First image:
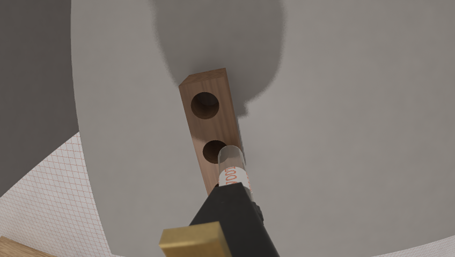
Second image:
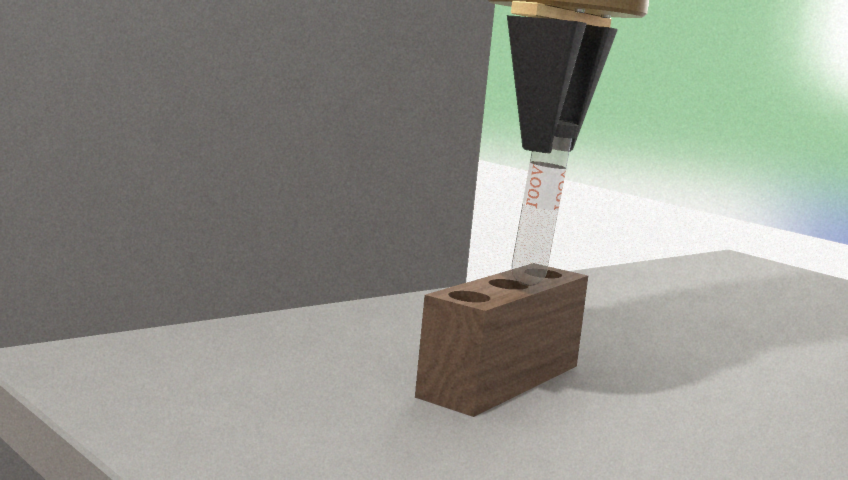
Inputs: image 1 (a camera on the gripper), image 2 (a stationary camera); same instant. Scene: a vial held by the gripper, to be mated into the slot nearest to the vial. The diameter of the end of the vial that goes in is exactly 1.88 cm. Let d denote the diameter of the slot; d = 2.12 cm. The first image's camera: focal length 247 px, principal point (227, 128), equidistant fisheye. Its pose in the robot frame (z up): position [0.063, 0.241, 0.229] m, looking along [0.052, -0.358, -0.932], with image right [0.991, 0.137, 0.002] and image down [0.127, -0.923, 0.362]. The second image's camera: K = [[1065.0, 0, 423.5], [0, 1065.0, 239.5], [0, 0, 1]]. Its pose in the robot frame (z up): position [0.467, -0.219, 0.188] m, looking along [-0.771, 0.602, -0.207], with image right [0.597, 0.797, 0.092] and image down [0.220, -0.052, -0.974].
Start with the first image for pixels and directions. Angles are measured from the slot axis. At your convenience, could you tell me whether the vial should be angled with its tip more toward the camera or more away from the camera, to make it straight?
Toward
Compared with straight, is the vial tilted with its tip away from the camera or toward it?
It's tilted with its tip away from the camera.
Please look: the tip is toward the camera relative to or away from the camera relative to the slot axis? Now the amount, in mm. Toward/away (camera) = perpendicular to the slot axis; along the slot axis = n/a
1.4 mm toward
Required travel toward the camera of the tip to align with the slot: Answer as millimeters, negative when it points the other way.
-1.4
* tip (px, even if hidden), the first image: (229, 152)
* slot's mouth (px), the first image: (215, 152)
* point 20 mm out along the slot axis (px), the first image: (214, 164)
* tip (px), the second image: (526, 284)
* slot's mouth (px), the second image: (508, 284)
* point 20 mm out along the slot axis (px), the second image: (512, 247)
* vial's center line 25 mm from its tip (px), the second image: (534, 238)
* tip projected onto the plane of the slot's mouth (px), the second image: (525, 289)
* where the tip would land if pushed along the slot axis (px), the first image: (229, 151)
